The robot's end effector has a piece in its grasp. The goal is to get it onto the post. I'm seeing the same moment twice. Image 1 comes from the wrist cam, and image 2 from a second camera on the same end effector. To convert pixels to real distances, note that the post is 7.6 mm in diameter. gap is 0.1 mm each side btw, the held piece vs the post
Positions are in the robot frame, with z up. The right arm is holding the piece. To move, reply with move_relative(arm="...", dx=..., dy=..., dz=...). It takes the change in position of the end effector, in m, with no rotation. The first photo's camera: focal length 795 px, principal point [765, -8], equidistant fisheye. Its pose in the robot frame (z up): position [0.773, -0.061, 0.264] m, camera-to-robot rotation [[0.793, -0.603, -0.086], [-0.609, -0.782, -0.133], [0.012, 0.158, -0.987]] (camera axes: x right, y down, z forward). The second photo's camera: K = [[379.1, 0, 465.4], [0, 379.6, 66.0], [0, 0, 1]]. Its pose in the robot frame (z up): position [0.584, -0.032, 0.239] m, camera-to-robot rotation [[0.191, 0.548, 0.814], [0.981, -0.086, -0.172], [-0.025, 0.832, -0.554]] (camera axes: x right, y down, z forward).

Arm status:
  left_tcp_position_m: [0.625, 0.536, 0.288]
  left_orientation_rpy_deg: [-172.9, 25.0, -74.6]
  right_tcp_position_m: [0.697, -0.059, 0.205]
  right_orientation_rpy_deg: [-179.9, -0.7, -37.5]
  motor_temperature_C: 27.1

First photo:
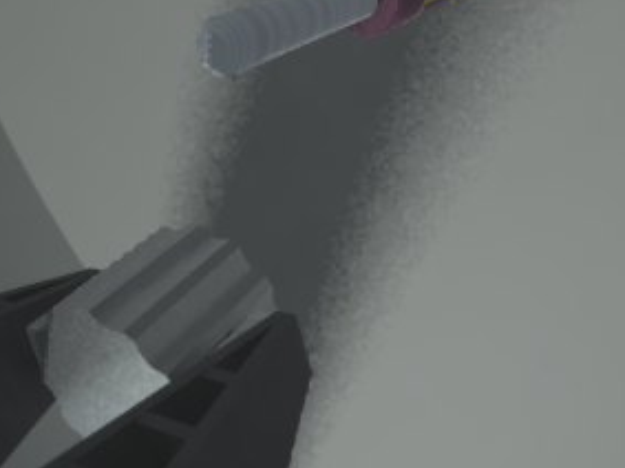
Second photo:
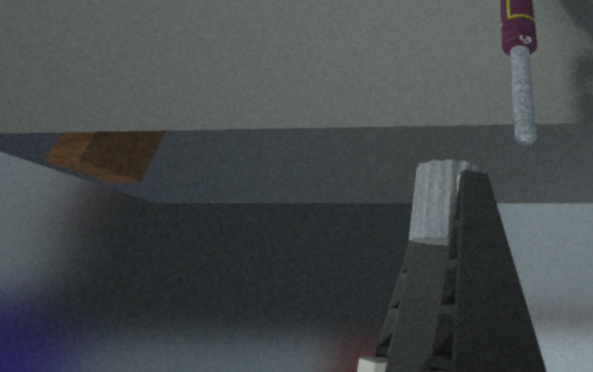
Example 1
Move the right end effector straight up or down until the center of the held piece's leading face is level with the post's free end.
move_relative(arm="right", dx=0.000, dy=0.000, dz=-0.013)
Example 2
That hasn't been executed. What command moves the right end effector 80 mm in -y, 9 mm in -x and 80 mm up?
move_relative(arm="right", dx=-0.009, dy=-0.080, dz=0.080)
